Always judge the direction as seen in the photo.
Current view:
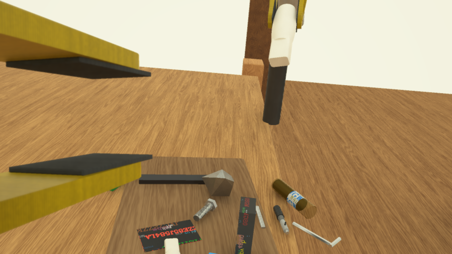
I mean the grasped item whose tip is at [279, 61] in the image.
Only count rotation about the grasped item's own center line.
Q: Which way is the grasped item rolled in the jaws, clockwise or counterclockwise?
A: Counterclockwise

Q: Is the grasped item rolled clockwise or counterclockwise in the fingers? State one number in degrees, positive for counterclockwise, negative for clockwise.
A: 12.0
